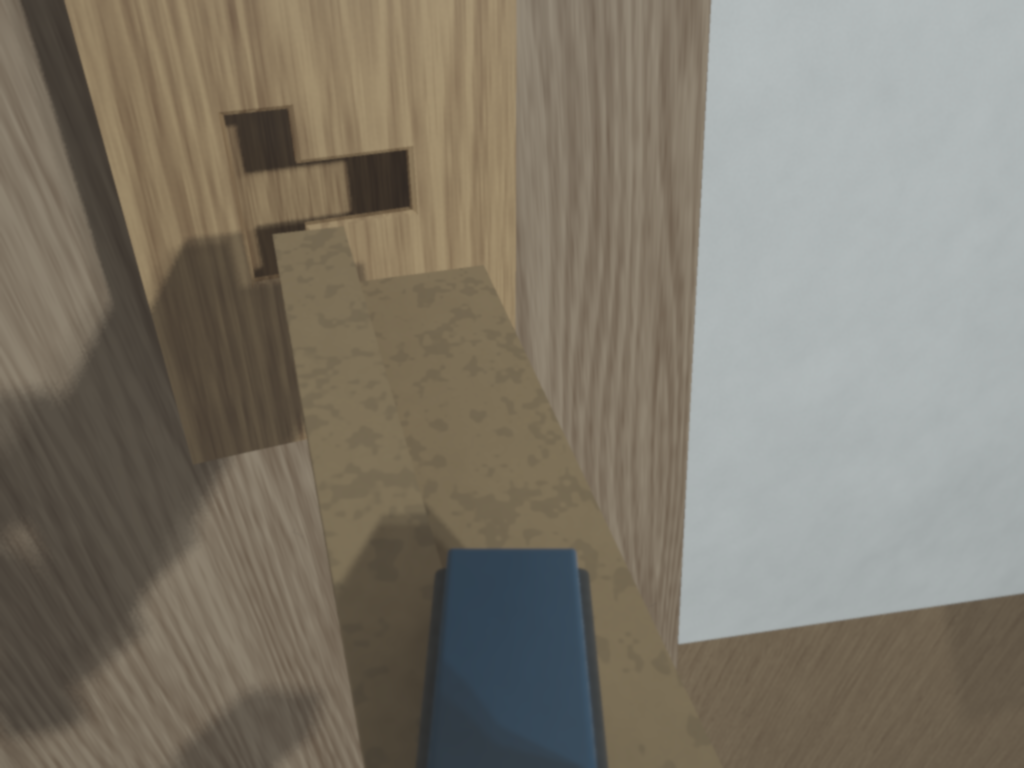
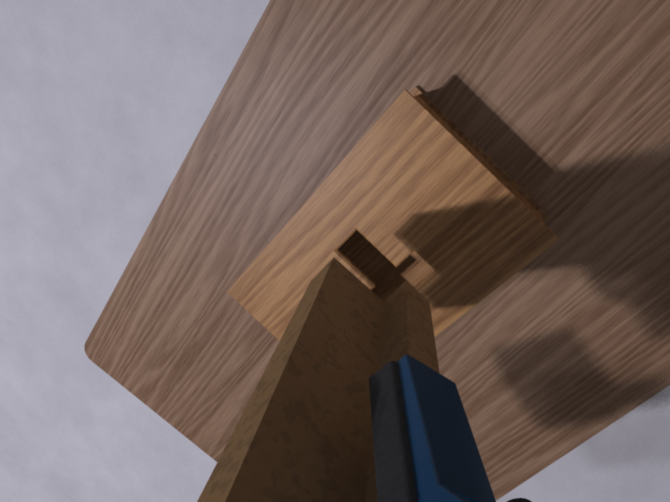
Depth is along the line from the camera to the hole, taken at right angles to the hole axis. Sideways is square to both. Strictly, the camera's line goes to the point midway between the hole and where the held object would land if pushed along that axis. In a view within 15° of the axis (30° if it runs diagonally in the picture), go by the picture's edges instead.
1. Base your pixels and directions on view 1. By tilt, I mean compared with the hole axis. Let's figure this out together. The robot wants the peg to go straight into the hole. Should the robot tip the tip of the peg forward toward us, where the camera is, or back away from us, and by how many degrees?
Back away from us, 7 degrees.
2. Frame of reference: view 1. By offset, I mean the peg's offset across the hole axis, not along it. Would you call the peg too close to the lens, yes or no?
No
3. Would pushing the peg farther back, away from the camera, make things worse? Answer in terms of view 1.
Yes
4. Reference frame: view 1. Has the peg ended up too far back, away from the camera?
Yes
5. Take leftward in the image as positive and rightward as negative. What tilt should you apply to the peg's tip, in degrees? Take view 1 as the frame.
7°
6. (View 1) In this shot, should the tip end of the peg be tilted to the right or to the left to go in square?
It should be tilted to the left.
